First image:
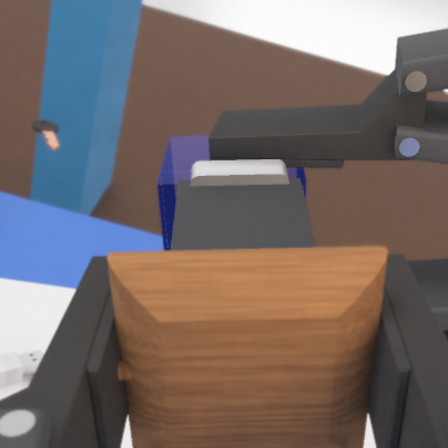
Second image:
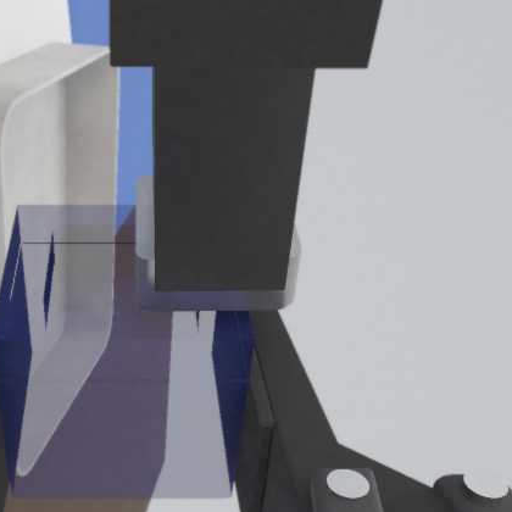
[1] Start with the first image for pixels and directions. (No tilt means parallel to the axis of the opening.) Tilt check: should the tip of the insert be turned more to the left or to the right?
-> right
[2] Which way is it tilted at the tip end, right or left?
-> left
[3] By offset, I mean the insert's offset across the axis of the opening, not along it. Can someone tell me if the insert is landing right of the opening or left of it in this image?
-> It's landing right of it.
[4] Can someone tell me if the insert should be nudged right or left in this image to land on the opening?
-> It should be nudged left.
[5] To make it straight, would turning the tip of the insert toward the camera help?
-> No
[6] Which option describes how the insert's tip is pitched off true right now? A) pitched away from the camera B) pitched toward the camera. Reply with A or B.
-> B
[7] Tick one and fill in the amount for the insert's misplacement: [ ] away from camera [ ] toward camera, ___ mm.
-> Toward camera, 13.2 mm
